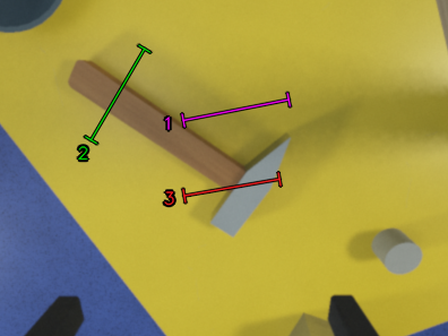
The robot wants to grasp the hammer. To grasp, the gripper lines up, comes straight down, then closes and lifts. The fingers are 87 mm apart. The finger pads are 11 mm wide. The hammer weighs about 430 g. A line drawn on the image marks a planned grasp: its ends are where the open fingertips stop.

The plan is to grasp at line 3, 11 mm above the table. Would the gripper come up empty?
No.
